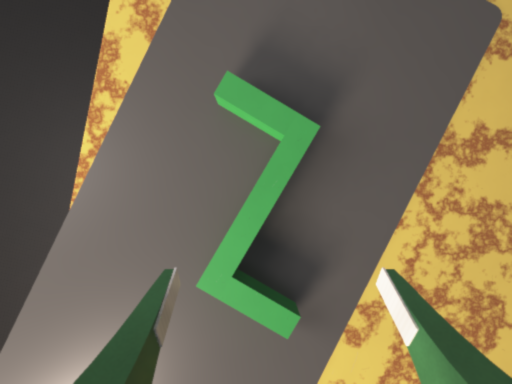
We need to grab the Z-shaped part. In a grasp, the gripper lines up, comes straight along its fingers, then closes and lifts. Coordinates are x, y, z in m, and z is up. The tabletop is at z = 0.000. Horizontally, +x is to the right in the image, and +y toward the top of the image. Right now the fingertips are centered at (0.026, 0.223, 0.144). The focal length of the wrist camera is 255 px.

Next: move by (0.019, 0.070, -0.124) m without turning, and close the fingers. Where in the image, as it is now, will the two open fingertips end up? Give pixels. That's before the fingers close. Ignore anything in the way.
(242, 144) and (330, 145)

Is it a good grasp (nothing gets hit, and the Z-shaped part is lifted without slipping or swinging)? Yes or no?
No

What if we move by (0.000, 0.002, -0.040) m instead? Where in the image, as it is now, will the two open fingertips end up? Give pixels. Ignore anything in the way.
(200, 245) and (342, 245)

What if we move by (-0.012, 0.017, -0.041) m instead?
(179, 218) and (320, 219)
